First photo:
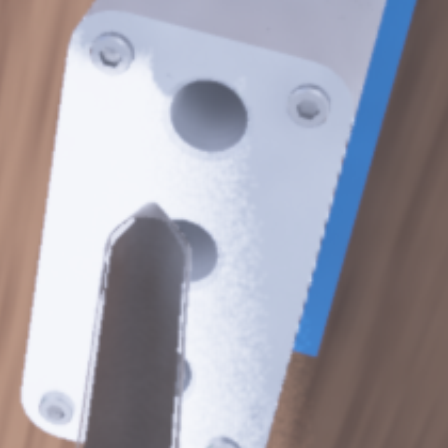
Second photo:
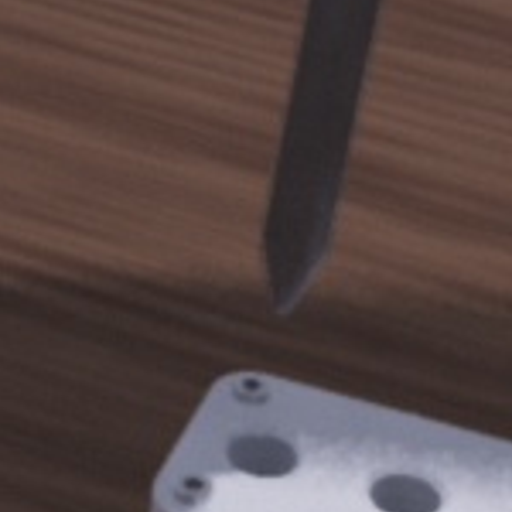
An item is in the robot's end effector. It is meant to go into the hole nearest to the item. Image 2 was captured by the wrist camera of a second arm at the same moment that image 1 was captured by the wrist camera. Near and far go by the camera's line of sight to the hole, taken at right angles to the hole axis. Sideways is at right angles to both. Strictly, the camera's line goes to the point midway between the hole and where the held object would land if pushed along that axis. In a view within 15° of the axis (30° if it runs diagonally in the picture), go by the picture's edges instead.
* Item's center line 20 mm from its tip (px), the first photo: [140, 320]
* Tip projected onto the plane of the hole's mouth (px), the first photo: [195, 117]
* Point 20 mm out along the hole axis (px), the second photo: [279, 326]
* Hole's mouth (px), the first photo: [207, 119]
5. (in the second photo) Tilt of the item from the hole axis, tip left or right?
Left
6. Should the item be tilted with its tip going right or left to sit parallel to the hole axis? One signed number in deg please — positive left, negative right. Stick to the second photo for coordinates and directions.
-4
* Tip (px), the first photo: [151, 210]
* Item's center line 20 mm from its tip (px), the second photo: [311, 157]
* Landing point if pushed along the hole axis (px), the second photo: [260, 457]
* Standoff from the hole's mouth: 23 mm
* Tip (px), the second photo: [280, 311]
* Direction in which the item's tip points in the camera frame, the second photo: [-0.18, 0.79, 0.58]
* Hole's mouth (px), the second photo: [263, 451]
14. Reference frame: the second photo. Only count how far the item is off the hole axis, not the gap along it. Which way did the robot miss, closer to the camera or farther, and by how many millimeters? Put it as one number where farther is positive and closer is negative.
-1 mm
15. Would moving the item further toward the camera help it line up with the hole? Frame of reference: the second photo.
No
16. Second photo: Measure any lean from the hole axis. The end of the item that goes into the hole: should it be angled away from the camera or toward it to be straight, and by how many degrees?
Away from the camera, 10°
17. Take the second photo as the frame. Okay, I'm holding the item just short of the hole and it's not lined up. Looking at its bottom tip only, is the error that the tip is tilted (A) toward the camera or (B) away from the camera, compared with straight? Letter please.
A
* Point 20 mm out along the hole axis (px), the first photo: [171, 198]
